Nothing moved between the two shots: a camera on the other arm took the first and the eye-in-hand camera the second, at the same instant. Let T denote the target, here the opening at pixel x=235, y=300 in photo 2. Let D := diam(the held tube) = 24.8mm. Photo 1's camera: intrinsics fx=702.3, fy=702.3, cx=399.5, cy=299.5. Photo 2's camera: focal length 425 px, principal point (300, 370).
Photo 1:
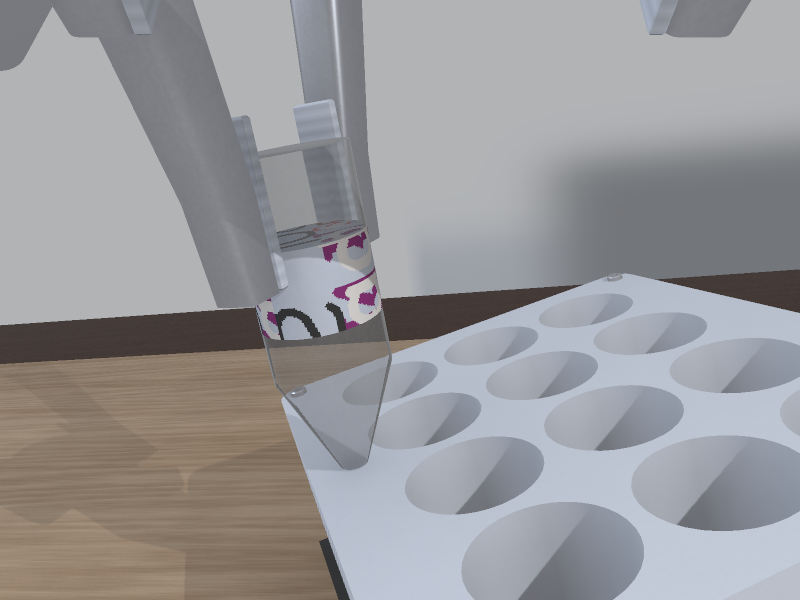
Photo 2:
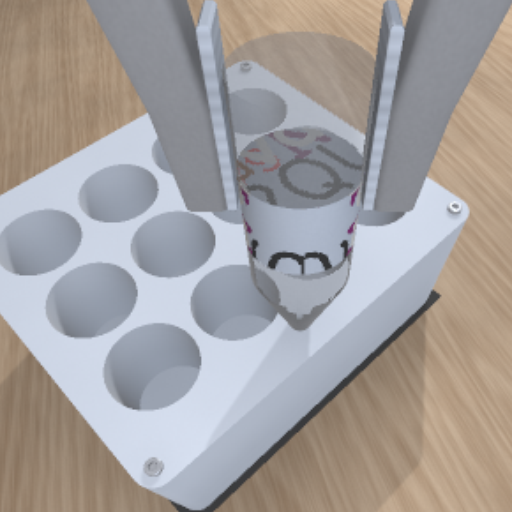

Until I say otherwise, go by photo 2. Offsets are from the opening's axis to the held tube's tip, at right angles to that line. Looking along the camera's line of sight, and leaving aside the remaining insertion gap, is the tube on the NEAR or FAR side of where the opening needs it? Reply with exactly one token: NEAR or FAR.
NEAR
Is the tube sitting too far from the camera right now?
No
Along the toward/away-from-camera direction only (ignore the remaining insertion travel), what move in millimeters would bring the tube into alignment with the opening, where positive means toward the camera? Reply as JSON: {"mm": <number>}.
{"mm": -10.3}
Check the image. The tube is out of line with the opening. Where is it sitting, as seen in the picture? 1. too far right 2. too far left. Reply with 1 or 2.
1
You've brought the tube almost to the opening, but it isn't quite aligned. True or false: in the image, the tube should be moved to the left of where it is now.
True
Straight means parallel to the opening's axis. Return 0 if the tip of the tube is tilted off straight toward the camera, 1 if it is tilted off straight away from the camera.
0
